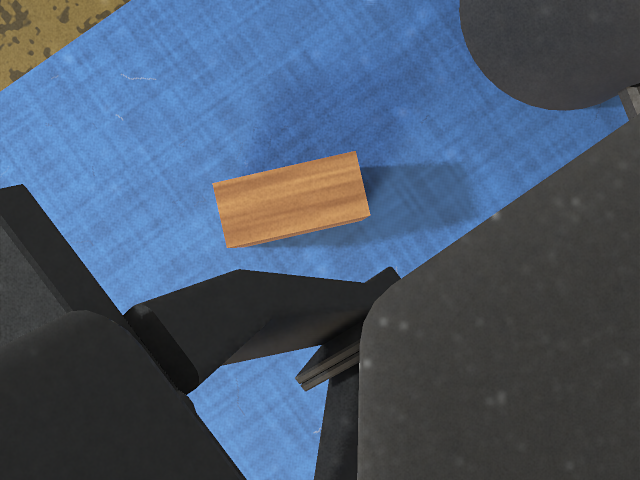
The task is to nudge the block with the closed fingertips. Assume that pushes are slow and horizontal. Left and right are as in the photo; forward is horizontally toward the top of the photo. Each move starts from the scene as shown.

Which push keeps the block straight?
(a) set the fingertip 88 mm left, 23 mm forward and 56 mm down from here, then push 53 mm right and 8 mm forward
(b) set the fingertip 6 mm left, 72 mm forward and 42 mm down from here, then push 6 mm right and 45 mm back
(a)

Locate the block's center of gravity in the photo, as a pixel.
(294, 203)

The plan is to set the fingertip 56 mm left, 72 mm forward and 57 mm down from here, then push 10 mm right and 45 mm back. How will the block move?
It slides, and turns counterclockwise by about 45° (seen from above).

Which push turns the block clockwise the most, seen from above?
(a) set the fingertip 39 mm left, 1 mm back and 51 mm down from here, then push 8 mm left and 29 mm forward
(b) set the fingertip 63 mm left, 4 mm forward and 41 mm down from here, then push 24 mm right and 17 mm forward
(a)

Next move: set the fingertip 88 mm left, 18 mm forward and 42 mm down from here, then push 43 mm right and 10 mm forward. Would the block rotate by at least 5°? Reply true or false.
false
